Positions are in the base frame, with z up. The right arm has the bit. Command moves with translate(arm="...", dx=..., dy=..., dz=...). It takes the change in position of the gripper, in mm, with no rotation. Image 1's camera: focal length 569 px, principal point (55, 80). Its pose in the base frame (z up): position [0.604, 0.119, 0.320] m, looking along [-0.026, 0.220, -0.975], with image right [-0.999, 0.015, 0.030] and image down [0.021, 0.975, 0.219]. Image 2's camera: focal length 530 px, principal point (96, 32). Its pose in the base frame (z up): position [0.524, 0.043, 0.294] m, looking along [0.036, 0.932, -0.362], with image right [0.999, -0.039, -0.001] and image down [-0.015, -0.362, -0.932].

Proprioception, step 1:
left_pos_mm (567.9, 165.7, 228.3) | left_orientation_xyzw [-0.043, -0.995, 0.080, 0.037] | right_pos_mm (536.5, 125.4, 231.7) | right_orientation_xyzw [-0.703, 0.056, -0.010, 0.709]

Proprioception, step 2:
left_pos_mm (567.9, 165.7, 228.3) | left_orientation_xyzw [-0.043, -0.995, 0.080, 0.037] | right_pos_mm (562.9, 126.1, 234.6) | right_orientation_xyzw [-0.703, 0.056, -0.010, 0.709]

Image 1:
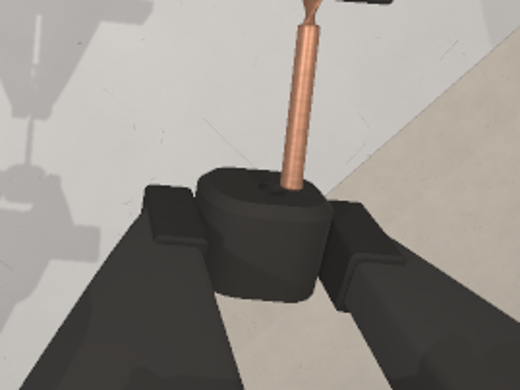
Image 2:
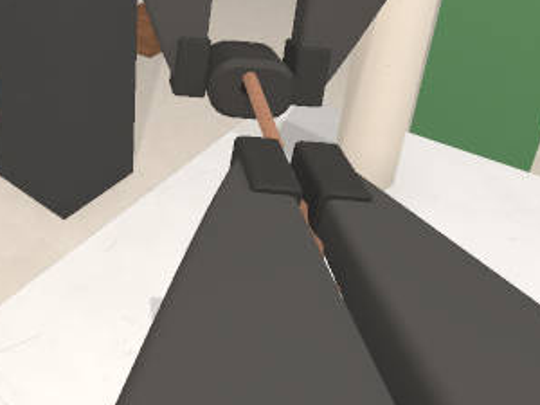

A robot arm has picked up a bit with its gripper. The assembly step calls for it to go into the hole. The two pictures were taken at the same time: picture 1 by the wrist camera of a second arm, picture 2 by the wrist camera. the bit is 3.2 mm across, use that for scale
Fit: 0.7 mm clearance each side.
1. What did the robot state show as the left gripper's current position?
(567.9, 165.7, 228.3)
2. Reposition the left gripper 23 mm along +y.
translate(arm="left", dx=0.0, dy=23.0, dz=0.0)
